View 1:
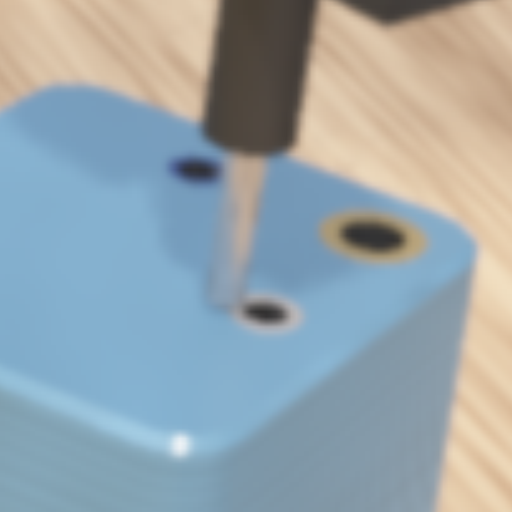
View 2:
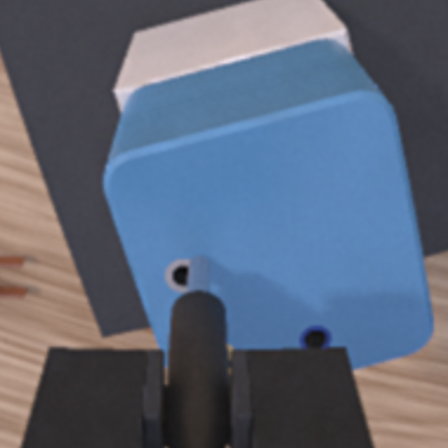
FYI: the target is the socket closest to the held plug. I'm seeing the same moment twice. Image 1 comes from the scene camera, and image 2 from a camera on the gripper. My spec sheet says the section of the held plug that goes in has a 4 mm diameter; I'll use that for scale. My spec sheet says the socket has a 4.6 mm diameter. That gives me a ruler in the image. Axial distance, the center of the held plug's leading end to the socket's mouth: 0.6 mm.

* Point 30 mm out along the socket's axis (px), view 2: (180, 365)
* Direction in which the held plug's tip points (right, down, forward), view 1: [-0.16, 0.93, 0.34]
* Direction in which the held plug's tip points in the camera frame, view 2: [0.01, -0.28, 0.96]
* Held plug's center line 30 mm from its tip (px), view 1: (266, 18)
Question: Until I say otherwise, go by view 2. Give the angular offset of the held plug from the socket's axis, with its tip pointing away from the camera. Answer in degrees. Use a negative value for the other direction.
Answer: -1
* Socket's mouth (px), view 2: (183, 275)
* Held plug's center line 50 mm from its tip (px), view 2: (197, 436)
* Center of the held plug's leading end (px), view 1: (224, 302)
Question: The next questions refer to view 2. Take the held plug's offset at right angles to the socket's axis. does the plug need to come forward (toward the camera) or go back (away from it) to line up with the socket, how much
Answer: back, 2.9 mm
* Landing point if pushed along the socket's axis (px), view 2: (199, 262)
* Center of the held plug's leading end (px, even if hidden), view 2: (199, 263)
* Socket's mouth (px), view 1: (265, 313)
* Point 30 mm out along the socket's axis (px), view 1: (305, 29)
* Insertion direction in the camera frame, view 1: [-0.15, 0.93, 0.34]
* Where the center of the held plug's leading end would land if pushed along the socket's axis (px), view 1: (223, 308)
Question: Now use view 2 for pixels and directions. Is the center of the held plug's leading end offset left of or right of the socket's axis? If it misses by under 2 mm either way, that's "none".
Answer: Right
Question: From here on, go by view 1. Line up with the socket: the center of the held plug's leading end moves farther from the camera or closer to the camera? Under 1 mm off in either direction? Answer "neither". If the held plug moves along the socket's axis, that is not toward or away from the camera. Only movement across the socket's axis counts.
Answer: neither
